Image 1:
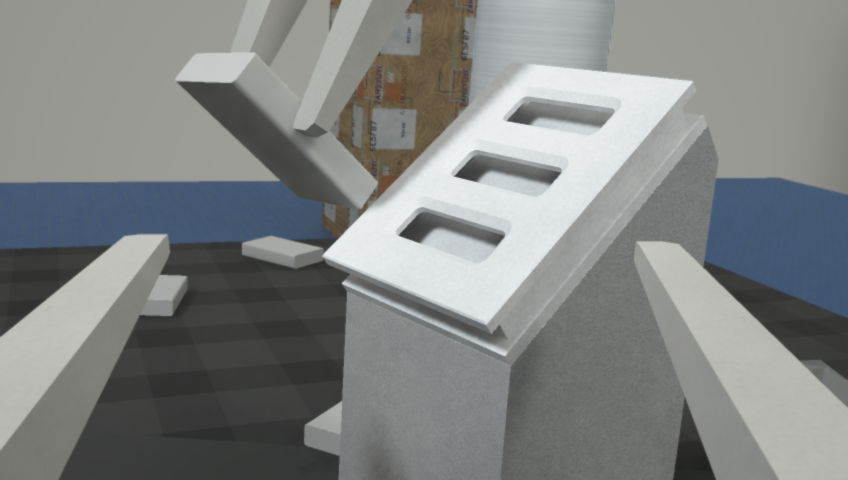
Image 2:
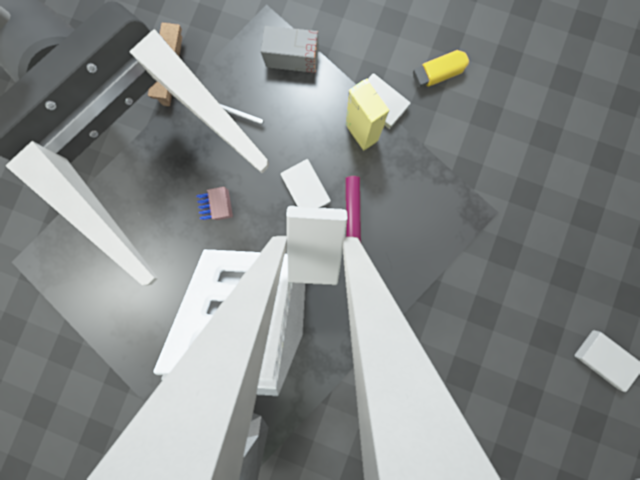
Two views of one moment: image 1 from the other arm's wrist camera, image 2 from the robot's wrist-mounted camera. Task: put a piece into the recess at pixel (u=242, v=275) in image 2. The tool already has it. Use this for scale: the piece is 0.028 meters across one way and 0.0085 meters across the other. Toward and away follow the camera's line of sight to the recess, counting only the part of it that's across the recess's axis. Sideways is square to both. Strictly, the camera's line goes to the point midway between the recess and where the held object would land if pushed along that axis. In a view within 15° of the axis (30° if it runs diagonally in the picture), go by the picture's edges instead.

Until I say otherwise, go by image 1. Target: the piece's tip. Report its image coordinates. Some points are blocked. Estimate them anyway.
(336, 189)

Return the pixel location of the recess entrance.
(444, 228)

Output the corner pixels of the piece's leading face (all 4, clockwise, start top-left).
(314, 171), (380, 181), (360, 210), (295, 197)

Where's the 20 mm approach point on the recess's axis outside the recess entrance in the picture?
(403, 158)

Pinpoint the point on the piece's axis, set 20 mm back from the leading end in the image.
(283, 136)

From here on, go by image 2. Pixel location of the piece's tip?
(312, 277)

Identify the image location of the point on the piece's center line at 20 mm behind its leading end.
(314, 250)

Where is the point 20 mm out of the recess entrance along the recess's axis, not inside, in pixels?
(235, 252)

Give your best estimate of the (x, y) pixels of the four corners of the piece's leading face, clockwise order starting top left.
(287, 270), (337, 273), (337, 284), (286, 282)

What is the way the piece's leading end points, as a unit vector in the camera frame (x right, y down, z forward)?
[-0.07, 0.78, 0.62]

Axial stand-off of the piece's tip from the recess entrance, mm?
2 mm

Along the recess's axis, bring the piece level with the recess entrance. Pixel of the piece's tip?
(312, 279)

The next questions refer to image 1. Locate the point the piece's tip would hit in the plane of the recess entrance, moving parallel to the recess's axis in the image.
(339, 194)

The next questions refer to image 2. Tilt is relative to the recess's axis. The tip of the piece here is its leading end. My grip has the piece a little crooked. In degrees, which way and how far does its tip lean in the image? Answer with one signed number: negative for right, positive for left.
6°

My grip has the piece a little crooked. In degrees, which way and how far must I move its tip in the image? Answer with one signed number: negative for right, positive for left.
-6°

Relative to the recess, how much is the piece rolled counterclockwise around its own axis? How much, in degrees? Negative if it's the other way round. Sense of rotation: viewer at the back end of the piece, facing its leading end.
3

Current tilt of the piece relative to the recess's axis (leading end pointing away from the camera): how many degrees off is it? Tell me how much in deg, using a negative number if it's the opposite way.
-8

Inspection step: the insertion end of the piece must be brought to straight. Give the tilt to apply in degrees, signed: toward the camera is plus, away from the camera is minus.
-8°

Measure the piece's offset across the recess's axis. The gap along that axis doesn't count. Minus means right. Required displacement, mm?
38 mm

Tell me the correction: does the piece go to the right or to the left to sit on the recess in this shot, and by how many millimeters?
To the left, 38 millimeters

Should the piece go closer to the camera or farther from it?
Farther

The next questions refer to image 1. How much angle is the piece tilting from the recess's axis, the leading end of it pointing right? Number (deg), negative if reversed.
10

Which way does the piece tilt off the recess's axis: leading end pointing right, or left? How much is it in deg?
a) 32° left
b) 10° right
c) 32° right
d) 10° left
b

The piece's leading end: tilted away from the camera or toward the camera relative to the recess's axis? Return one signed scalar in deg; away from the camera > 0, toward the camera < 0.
1
